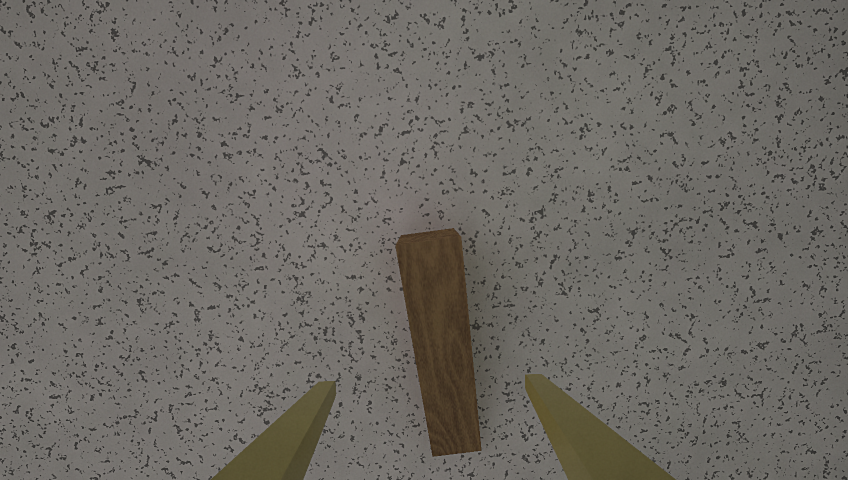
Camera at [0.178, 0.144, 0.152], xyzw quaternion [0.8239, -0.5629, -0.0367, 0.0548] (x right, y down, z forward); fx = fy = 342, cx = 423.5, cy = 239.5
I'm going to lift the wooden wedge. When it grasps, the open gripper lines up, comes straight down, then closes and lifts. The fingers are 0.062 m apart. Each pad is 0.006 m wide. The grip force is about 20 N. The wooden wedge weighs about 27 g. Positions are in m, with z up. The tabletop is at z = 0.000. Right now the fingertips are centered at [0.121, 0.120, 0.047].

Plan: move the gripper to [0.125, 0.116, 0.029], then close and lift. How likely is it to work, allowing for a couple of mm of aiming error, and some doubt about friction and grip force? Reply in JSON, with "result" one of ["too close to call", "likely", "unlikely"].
{"result": "unlikely"}

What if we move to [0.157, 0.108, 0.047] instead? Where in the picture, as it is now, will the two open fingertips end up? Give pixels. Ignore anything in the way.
[407, 301] and [603, 294]

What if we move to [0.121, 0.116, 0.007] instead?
[365, 339] and [505, 334]

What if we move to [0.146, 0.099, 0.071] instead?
[422, 381] and [667, 372]
